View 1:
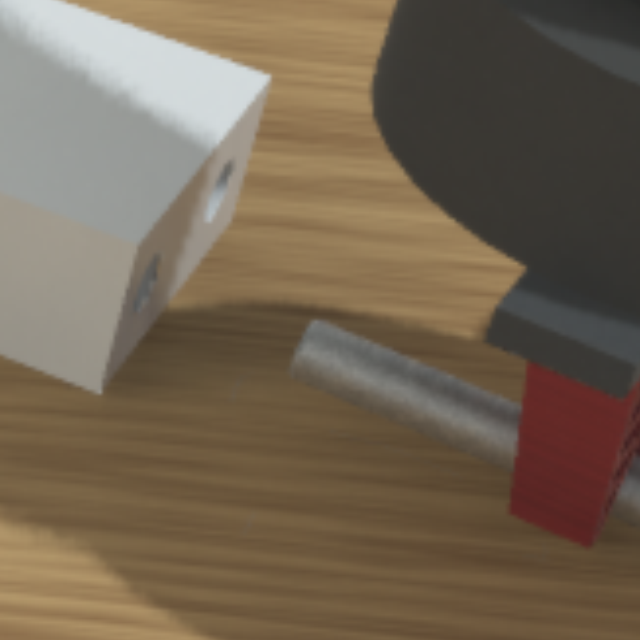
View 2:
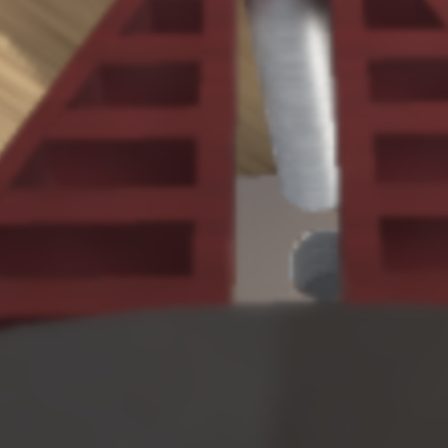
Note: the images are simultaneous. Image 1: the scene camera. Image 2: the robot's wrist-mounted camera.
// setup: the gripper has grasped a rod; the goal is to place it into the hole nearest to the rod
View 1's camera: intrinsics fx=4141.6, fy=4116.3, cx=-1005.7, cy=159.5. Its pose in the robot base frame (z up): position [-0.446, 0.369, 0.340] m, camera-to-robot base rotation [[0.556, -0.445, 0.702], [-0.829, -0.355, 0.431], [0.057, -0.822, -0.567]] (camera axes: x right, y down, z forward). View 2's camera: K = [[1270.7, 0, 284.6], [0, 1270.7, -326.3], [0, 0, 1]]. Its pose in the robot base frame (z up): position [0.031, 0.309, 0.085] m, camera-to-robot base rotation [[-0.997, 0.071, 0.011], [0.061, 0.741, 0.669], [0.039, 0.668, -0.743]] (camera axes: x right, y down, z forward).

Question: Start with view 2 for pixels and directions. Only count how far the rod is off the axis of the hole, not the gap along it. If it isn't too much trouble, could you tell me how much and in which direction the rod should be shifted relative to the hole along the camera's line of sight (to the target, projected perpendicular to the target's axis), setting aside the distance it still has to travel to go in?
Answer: 0.8 mm toward the camera
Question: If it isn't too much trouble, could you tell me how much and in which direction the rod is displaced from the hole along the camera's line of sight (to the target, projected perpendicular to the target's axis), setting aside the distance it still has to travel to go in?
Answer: 0.8 mm away from the camera
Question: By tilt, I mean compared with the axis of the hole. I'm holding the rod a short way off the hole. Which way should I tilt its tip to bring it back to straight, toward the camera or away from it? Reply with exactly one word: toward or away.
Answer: away
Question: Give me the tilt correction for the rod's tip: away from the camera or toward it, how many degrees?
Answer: Away from the camera, 4°
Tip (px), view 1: (300, 346)
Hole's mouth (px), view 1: (147, 283)
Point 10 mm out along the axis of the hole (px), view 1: (217, 310)
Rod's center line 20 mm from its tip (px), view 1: (444, 408)
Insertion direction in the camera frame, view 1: [-0.83, -0.36, 0.43]
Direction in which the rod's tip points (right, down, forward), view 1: [-0.84, -0.40, 0.36]
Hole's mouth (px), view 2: (326, 264)
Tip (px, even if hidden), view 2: (316, 179)
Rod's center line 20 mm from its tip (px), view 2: (300, 80)
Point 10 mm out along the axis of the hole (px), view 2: (323, 230)
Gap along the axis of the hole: 21.8 mm
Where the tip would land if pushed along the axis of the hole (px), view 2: (323, 258)
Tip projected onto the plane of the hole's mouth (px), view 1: (146, 287)
